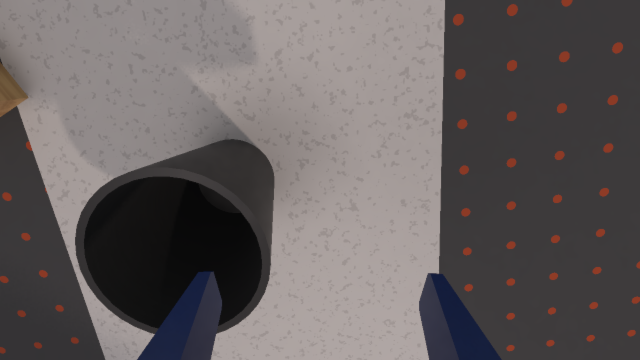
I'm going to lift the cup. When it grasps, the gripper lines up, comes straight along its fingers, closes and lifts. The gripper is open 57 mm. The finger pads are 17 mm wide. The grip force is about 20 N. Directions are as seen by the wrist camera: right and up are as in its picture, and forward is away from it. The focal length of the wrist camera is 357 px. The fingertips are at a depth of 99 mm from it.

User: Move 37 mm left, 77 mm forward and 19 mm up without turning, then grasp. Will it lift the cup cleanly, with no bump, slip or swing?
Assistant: Yes

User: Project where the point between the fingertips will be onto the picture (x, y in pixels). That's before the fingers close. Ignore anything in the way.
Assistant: (244, 201)

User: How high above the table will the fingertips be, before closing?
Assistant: 71 mm
